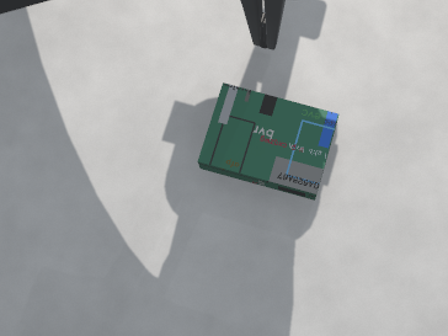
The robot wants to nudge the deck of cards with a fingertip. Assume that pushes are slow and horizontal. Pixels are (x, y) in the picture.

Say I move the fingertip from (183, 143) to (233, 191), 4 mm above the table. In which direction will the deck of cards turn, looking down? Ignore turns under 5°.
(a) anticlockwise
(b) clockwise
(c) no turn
a
